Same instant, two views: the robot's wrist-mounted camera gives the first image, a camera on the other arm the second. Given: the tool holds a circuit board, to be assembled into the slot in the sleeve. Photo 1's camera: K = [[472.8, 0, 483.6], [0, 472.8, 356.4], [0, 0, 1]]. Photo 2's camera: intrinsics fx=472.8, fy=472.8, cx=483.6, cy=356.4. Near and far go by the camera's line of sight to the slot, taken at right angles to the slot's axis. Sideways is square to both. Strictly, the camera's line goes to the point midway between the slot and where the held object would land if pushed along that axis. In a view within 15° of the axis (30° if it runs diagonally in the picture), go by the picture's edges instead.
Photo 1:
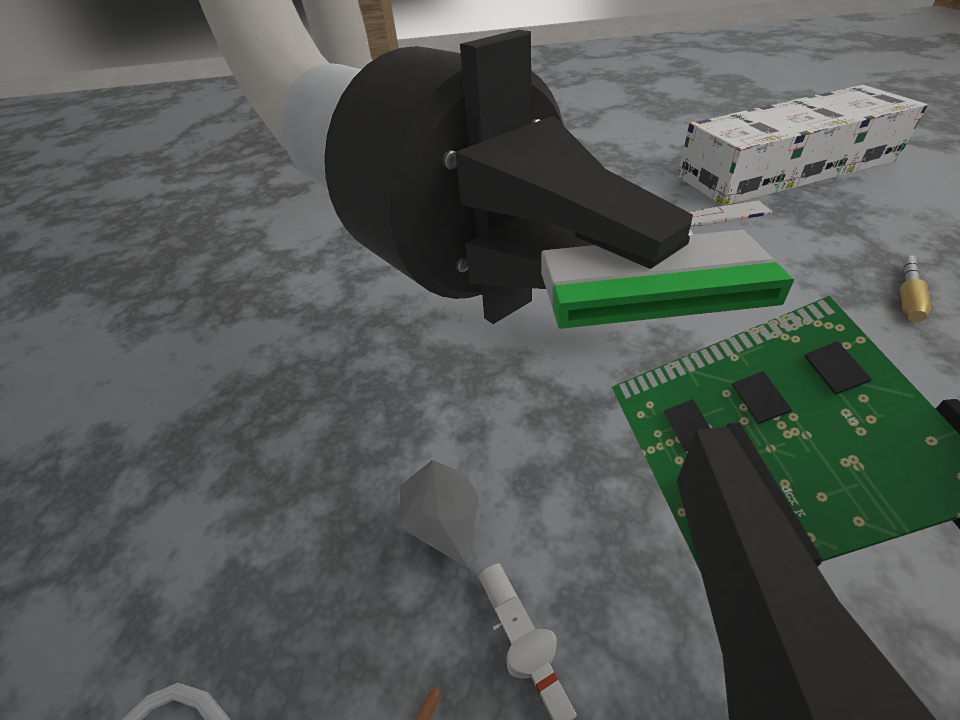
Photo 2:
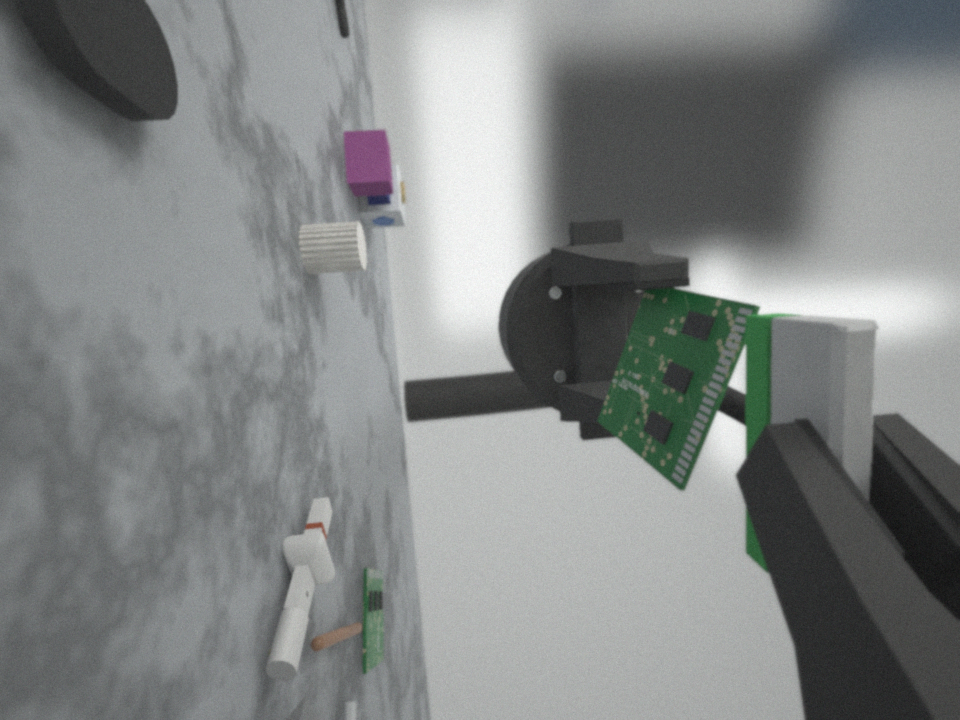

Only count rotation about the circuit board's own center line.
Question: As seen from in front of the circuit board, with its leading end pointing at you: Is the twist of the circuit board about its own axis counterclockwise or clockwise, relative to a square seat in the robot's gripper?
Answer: clockwise

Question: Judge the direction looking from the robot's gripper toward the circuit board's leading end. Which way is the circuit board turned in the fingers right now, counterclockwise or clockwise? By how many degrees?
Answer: counterclockwise, 20°

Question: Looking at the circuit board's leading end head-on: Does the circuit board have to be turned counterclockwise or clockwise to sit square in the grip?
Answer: counterclockwise

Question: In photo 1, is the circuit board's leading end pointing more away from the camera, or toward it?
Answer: away
